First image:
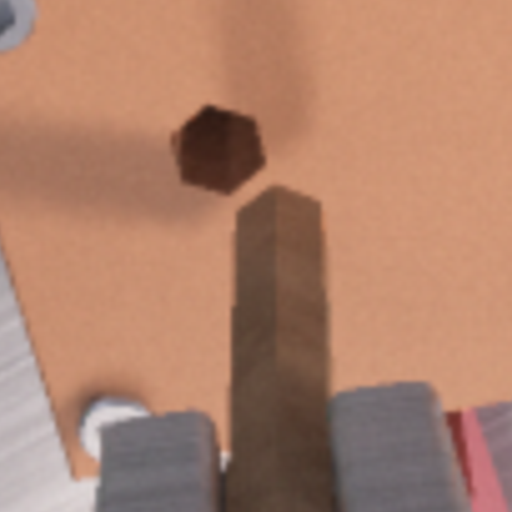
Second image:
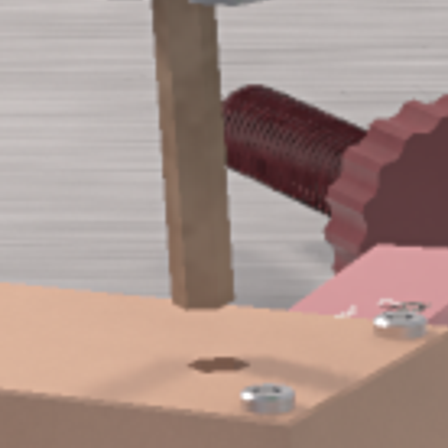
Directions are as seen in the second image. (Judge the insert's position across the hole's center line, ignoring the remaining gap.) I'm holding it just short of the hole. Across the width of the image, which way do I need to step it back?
To the right.
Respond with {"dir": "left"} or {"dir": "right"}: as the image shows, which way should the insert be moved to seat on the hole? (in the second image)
{"dir": "right"}
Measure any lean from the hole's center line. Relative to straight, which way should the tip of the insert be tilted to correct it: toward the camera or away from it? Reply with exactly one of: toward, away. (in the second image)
toward
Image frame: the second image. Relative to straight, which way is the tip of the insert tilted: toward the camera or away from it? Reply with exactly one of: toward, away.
away
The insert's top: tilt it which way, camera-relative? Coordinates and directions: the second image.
Away from the camera.
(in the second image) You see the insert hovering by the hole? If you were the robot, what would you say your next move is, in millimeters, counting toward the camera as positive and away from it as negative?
+5.9 mm
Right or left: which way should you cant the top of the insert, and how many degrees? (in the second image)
Right, 2 degrees
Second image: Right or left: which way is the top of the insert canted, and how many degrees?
Left, 2 degrees
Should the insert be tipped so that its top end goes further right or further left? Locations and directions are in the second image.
right
